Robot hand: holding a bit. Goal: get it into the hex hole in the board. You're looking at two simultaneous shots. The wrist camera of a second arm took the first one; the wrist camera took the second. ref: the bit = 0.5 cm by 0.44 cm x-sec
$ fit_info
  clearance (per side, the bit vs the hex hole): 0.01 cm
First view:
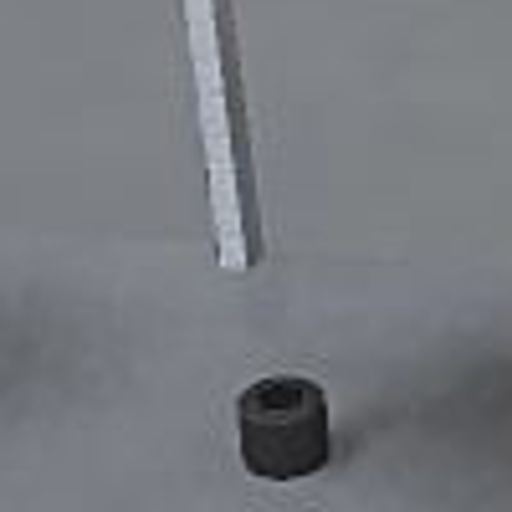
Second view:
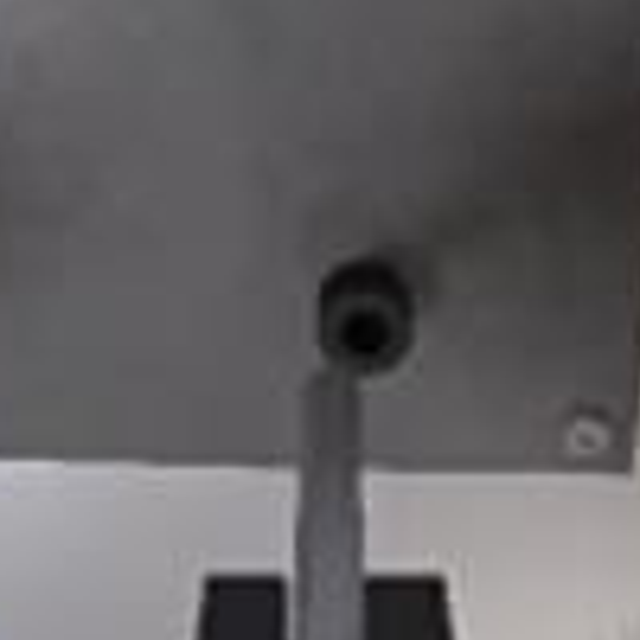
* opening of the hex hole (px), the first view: x=280, y=397
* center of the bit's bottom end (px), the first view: x=241, y=260
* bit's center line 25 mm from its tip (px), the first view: x=210, y=32
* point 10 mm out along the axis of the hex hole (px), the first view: x=272, y=312
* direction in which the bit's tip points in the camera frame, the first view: [0.07, 0.86, 0.51]
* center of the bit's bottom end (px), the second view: x=331, y=386
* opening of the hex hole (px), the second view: x=365, y=334
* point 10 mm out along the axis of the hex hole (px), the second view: x=368, y=382
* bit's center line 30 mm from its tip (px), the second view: x=328, y=578
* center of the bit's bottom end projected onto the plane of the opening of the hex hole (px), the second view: x=329, y=315
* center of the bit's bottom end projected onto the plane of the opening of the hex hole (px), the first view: x=254, y=385

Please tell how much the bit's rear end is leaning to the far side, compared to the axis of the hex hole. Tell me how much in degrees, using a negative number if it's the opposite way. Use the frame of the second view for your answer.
0

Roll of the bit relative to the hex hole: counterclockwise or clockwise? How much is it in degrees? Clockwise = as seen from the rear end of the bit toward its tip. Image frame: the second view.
Hard to tell from this view: probably between 23° clockwise and 8° counterclockwise. I'd look again from closer, or from another side.

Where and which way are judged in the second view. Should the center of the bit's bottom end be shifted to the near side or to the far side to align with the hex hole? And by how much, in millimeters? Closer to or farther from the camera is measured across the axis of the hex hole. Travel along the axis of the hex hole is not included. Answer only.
far side, 2.1 mm

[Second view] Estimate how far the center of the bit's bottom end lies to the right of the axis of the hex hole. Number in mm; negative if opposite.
-3.2

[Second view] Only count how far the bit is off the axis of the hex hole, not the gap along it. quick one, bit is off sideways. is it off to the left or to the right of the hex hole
to the left

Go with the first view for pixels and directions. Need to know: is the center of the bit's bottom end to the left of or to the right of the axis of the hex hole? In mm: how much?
left, 2.5 mm

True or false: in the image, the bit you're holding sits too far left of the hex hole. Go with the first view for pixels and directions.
True
